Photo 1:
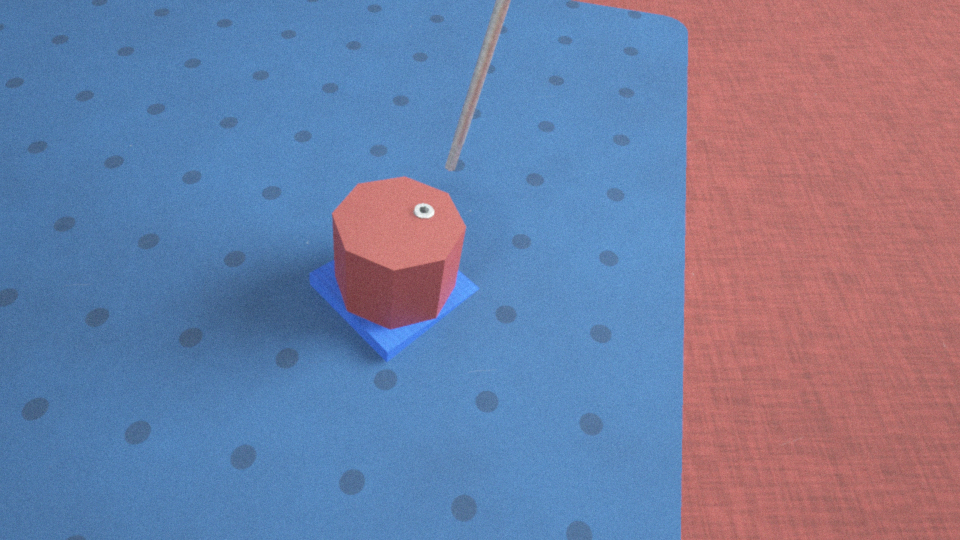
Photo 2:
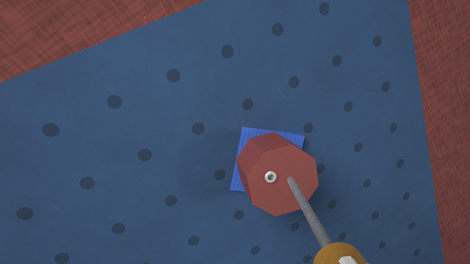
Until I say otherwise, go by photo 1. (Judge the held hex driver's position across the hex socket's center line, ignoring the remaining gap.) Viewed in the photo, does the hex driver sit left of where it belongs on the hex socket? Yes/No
No
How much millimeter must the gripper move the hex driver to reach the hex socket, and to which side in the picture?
7 mm to the left
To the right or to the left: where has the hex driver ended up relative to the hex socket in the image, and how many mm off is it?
To the right, 7 mm
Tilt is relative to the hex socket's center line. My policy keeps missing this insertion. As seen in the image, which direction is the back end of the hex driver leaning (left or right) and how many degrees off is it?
Right, 8.5 degrees
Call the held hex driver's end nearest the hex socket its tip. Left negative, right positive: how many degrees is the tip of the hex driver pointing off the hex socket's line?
-8.5°
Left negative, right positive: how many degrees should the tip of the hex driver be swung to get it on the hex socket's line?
8.5°
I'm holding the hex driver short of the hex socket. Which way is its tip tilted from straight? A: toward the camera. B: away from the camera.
A
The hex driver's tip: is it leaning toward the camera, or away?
toward
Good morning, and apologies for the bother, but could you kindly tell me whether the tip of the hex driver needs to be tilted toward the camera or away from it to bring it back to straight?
Away
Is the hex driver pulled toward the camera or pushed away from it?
pulled
